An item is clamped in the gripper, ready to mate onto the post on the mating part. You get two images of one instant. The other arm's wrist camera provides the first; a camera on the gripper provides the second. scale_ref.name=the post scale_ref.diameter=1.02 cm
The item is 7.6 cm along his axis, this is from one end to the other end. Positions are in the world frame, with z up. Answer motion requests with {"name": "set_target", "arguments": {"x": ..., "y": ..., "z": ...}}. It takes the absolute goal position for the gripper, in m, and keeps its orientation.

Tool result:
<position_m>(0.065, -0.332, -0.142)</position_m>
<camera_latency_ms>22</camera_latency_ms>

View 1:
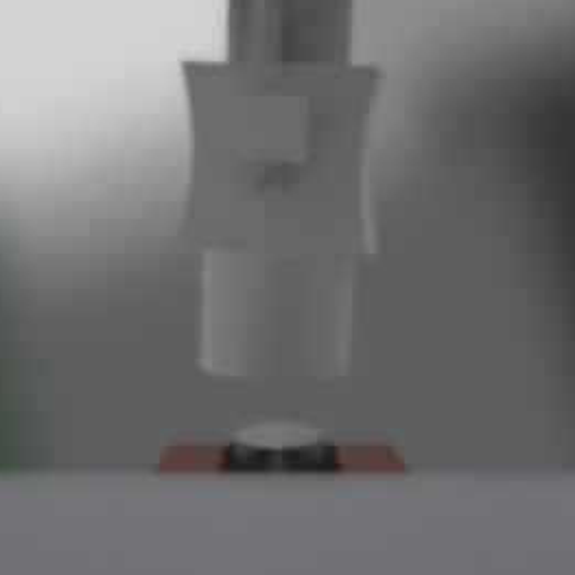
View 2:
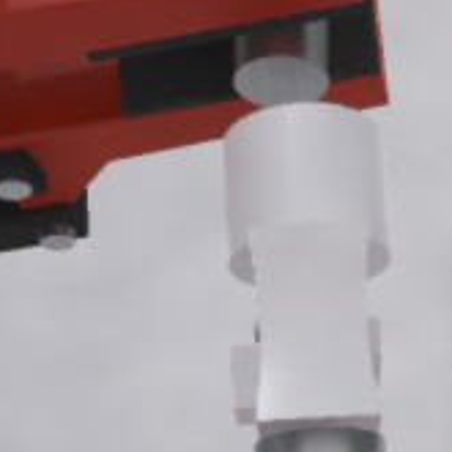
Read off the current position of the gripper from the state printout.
(0.065, -0.332, -0.142)
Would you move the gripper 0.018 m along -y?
{"name": "set_target", "arguments": {"x": 0.065, "y": -0.350, "z": -0.142}}
